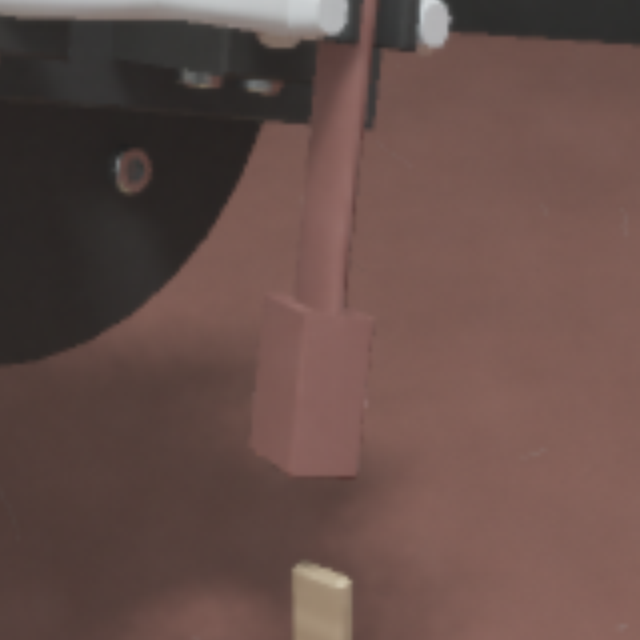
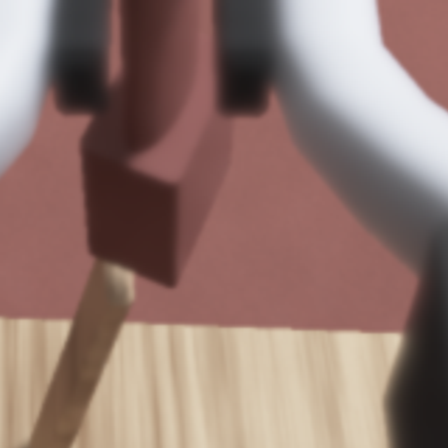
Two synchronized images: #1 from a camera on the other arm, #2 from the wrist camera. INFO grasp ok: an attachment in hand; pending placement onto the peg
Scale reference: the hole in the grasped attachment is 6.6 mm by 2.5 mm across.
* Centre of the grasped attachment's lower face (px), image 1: (302, 464)
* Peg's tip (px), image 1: (321, 570)
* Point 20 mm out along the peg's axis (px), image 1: (317, 359)
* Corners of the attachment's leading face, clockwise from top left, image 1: (248, 449), (314, 452), (358, 480), (289, 478)
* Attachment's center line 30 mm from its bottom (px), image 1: (338, 108)
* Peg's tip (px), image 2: (119, 263)
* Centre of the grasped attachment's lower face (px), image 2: (161, 207)
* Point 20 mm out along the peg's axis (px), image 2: (179, 110)
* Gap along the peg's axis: 10 mm
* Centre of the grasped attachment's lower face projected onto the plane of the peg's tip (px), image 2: (131, 279)
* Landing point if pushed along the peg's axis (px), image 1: (304, 569)

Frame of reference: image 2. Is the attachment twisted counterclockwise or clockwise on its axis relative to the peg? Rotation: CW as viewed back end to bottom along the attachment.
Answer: Clockwise

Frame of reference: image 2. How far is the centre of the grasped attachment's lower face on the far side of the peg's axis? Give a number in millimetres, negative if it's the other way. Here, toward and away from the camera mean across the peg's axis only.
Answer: -1

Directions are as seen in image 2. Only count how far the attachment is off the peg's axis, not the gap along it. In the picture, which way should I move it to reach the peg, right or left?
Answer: left

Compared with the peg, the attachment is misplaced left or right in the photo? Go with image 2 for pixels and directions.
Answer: Right

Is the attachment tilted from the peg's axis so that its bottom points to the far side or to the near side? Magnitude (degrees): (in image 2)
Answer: Far side, 6 degrees

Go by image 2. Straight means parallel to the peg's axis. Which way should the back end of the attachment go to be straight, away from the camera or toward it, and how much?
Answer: Away from the camera, 6 degrees.

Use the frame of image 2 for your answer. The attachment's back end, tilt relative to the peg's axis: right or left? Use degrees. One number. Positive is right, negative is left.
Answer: -11

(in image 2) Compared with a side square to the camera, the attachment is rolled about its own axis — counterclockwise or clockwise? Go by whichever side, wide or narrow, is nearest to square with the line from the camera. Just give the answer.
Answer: Clockwise

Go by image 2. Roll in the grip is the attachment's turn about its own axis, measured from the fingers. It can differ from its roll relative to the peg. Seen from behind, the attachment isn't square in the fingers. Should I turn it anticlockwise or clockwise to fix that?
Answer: anticlockwise

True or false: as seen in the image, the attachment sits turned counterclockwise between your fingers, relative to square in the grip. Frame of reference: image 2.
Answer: False
